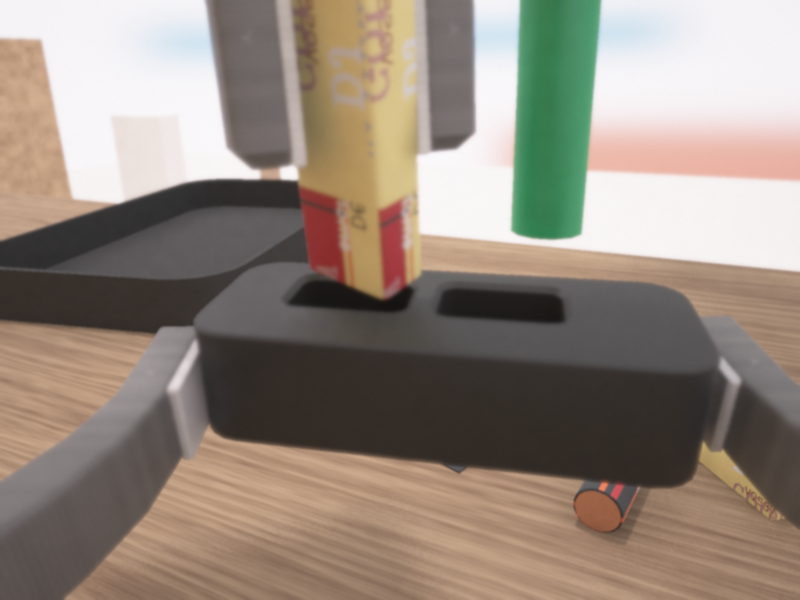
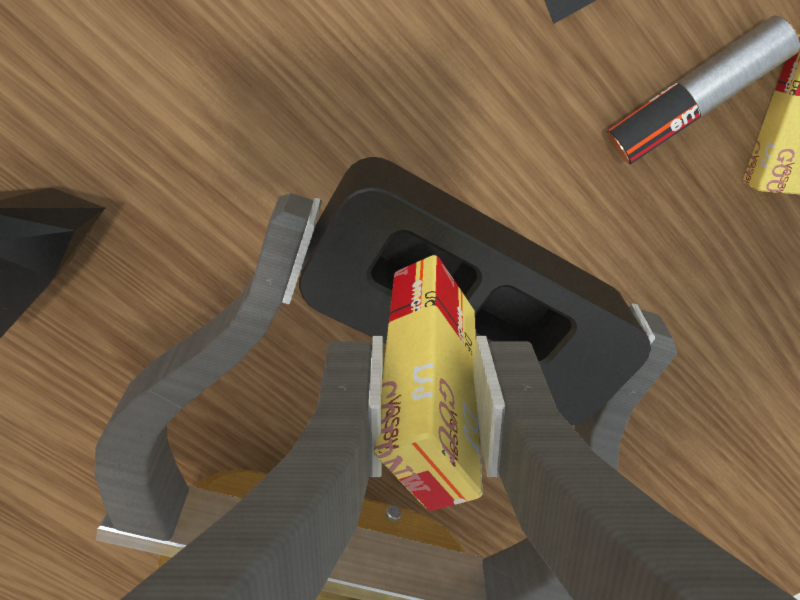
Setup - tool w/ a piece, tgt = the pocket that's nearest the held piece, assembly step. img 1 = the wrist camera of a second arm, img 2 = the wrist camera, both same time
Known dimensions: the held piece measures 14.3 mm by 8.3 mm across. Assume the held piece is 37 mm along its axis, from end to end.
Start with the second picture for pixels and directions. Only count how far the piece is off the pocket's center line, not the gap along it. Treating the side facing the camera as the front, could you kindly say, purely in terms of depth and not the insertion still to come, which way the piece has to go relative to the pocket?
Toward the front
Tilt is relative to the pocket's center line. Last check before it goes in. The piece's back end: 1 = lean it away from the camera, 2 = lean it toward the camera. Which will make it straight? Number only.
2
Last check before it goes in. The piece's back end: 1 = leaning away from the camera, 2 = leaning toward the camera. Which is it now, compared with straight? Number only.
1
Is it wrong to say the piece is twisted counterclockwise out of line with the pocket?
Yes
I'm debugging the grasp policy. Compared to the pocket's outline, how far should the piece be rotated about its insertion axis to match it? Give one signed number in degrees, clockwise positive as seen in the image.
-28°
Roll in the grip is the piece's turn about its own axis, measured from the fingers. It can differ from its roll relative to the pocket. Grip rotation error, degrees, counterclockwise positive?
+31°
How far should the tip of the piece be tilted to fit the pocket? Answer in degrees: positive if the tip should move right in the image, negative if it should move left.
-6°
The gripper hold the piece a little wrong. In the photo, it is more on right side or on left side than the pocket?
Right side
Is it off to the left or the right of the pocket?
right
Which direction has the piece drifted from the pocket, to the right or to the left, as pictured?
It has drifted to the right.
